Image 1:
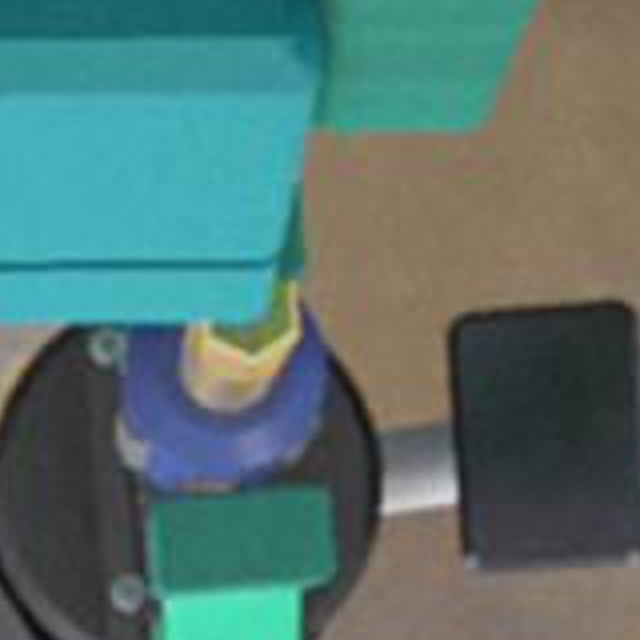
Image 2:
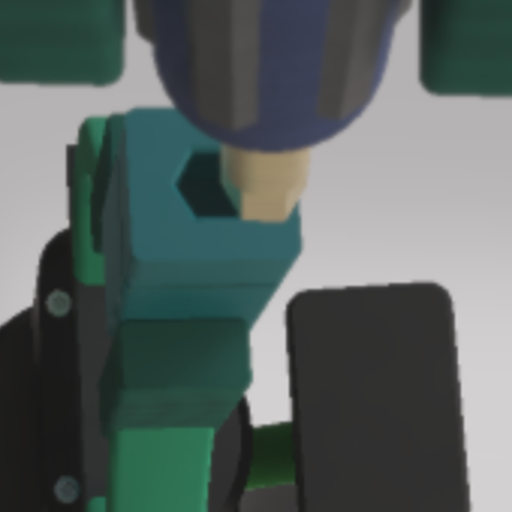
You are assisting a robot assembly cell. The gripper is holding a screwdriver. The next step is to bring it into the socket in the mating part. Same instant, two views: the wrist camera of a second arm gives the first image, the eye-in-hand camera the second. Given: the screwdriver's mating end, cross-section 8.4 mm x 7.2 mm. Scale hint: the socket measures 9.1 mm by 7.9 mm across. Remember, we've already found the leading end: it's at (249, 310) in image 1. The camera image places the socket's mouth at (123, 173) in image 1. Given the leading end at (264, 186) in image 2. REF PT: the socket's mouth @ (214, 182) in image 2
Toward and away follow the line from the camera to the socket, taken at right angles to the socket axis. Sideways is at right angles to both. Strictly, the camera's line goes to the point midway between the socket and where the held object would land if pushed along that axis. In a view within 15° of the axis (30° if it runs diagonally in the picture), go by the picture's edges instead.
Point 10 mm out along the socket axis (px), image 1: (122, 222)
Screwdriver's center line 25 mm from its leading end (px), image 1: (232, 350)
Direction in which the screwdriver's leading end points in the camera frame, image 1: [-0.02, -0.03, -1.00]
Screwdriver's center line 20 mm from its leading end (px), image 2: (267, 118)
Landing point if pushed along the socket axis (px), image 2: (224, 265)
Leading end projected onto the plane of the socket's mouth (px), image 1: (276, 181)
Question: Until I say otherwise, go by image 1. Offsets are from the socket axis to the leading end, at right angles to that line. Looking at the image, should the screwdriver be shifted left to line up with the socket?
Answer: Yes
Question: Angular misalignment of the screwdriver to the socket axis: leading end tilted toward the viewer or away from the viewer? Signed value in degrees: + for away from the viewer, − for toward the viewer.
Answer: -8
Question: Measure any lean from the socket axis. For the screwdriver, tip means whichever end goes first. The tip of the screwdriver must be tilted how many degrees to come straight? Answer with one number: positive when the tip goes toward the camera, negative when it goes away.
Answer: -8°
